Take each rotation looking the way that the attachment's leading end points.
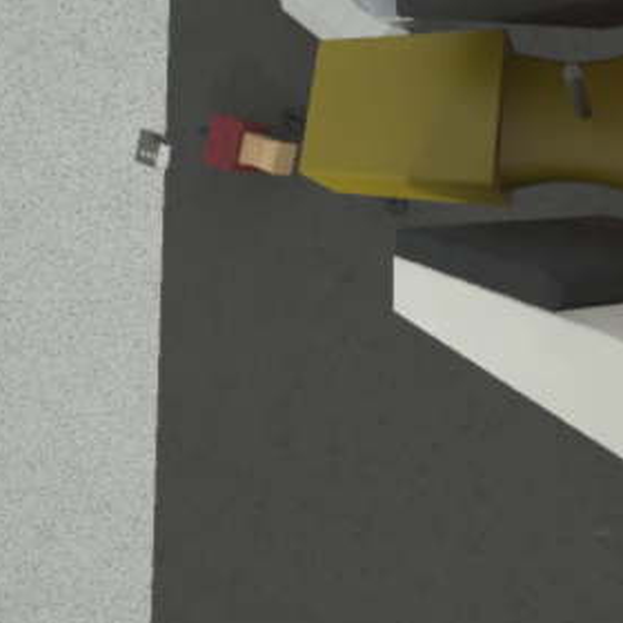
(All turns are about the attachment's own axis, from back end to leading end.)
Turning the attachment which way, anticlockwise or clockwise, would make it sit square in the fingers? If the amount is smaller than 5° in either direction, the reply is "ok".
anticlockwise
